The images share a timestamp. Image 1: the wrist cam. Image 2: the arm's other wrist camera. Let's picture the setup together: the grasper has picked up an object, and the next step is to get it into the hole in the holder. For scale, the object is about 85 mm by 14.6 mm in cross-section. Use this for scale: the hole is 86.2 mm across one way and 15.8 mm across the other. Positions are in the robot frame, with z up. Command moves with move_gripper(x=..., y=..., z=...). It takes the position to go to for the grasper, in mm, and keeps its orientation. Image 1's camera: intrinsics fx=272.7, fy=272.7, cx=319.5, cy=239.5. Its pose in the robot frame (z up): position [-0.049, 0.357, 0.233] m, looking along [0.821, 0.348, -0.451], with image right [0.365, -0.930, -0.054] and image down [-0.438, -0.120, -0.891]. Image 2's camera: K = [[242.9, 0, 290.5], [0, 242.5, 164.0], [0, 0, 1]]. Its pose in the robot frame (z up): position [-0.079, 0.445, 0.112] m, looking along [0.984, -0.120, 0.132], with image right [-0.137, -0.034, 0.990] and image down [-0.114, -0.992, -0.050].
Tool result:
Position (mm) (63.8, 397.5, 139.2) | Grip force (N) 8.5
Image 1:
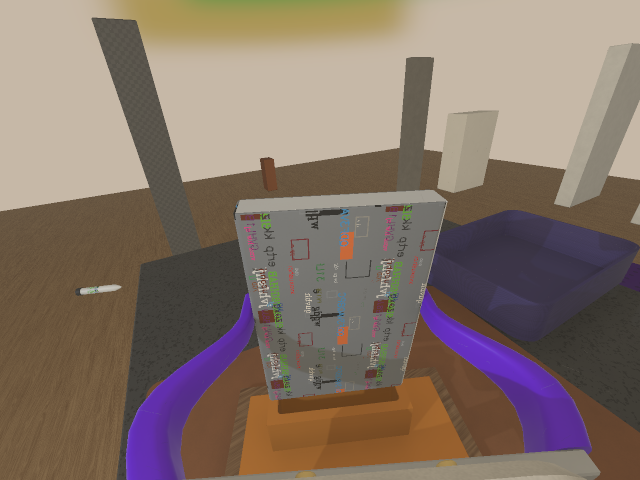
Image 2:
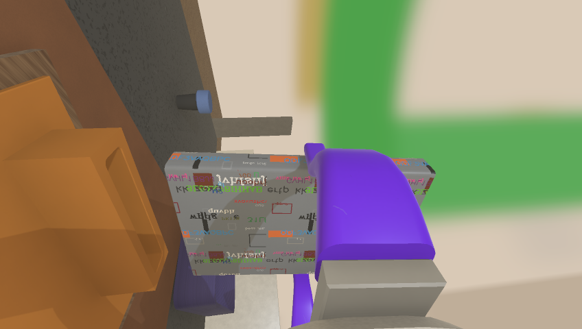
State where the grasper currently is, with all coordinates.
(63.8, 397.5, 139.2)
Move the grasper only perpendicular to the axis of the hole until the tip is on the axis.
move_gripper(x=72.0, y=399.2, z=139.2)
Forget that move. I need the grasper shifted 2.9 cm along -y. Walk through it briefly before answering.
Now at (63.8, 397.5, 139.2)
Move by (0.0, -29.0, 0.0)
x: 63.8 + 0.0 = 63.8
y: 397.5 - 29.0 = 368.5
z: 139.2 + 0.0 = 139.2
So: move_gripper(x=63.8, y=368.5, z=139.2)
